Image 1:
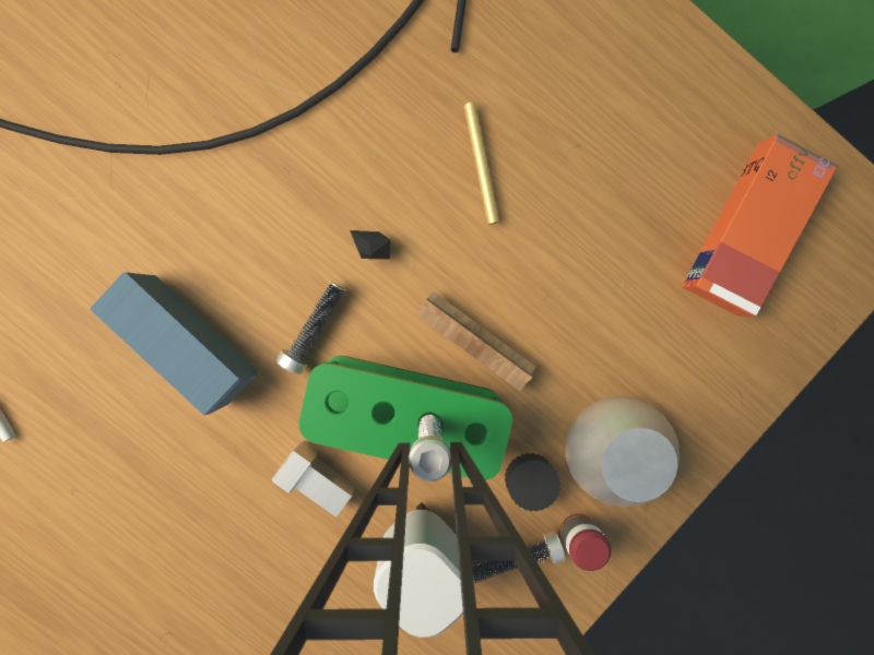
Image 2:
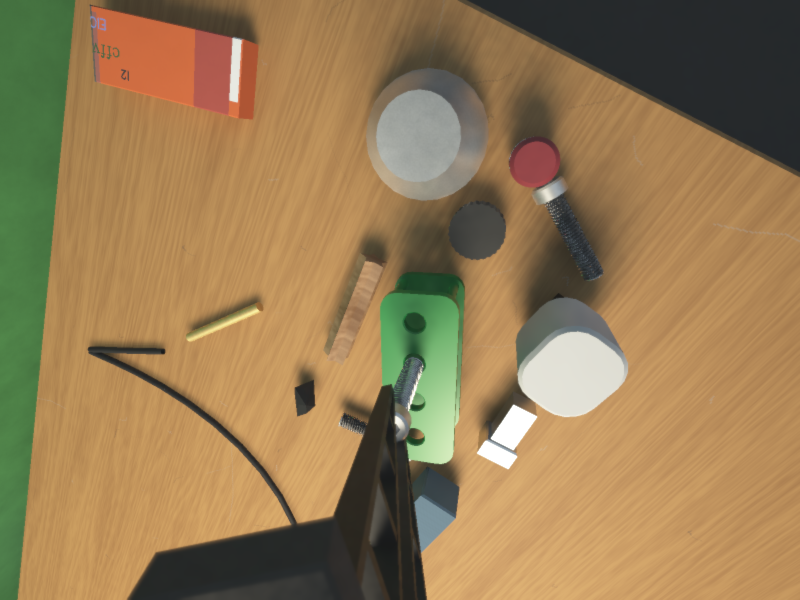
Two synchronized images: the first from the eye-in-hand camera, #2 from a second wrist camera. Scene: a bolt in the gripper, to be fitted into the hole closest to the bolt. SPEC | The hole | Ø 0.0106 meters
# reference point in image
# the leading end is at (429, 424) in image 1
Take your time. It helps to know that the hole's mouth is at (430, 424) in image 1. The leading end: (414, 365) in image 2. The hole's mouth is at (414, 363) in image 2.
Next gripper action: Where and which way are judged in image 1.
It's lined up and straight, so push it straight in.
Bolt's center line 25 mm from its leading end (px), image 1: (430, 440)
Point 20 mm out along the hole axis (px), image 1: (430, 436)
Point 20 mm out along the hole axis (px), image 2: (406, 384)
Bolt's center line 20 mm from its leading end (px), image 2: (405, 386)
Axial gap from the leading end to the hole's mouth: 1.3 mm
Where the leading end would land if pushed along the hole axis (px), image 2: (414, 364)
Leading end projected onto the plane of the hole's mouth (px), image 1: (429, 424)
